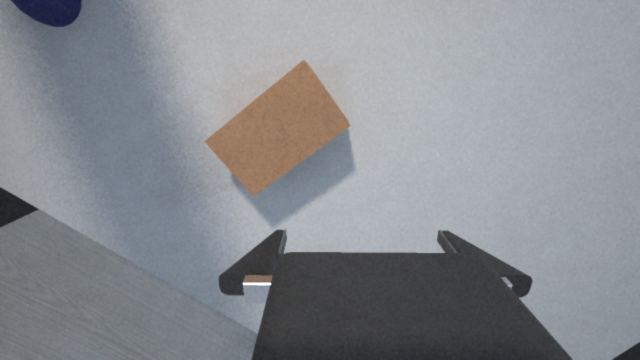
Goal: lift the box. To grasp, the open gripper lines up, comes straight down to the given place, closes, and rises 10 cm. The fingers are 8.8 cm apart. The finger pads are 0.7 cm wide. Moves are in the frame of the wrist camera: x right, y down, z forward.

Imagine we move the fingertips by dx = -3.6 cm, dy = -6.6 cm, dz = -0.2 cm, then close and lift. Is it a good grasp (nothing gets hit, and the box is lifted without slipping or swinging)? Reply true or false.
true

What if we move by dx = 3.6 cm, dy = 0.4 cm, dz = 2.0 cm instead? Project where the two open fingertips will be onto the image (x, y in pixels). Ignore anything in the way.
(345, 234) and (479, 235)

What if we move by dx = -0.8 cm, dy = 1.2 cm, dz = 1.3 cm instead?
(276, 249) and (416, 250)

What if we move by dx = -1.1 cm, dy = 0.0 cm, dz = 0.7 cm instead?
(270, 232) and (414, 233)

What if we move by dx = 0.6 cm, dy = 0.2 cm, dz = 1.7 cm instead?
(298, 232) and (435, 233)
